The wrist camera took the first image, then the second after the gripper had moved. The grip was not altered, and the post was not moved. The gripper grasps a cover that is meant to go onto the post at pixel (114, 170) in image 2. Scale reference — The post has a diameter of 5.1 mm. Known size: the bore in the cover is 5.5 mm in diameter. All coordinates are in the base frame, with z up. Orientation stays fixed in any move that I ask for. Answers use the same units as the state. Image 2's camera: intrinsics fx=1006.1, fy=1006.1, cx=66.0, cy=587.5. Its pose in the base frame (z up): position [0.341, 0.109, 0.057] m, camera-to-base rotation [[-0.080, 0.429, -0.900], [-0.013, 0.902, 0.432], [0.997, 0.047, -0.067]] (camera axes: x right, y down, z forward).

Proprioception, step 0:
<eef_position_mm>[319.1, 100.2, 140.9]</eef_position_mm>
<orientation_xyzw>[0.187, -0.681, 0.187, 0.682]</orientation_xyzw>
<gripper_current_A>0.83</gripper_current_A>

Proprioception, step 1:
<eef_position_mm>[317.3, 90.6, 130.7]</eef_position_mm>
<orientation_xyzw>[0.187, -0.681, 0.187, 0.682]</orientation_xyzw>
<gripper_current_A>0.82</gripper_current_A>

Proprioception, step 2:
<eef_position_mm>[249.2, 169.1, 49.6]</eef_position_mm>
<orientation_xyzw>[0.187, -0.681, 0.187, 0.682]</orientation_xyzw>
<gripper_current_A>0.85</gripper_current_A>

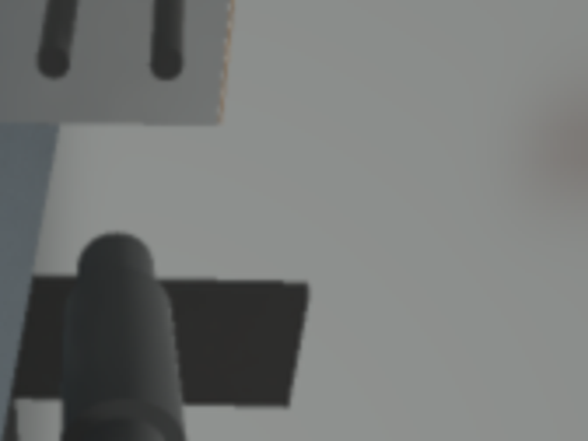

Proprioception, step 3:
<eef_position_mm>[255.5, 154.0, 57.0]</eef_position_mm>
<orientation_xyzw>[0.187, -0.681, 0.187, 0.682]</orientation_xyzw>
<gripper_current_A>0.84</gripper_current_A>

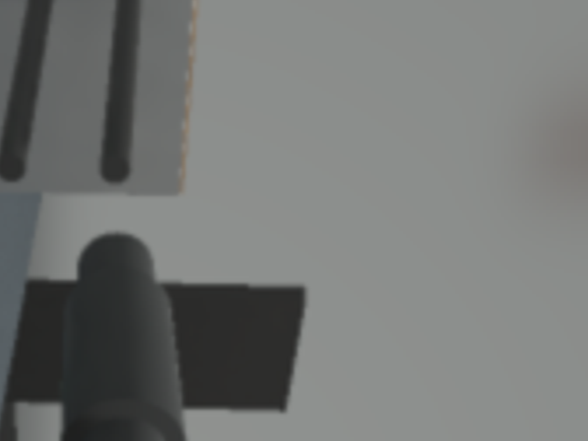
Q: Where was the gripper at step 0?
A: [319.1, 100.2, 140.9]
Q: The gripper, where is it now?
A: [255.5, 154.0, 57.0]
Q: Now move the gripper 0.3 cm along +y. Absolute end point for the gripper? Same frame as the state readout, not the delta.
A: [255.5, 157.0, 57.0]
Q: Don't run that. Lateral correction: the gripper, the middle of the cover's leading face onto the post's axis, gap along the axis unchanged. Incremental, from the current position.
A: [-1.0, 1.6, -1.4]
